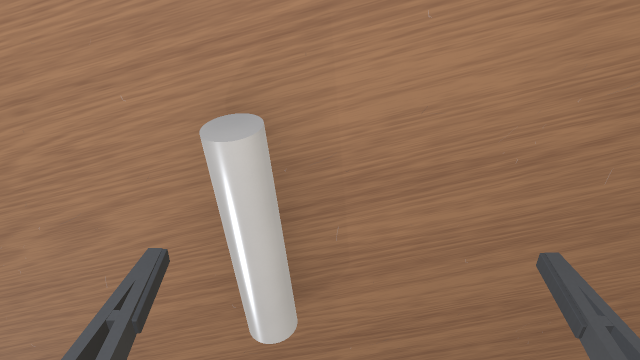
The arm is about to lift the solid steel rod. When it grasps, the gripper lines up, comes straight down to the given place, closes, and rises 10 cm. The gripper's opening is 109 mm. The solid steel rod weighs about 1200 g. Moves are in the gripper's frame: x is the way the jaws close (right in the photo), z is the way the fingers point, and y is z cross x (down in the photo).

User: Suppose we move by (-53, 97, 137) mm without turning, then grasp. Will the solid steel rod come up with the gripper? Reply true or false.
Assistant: true

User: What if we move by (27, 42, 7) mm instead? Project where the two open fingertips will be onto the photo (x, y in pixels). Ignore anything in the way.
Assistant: (269, 332) and (575, 335)

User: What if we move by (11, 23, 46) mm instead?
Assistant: (237, 221) and (507, 224)
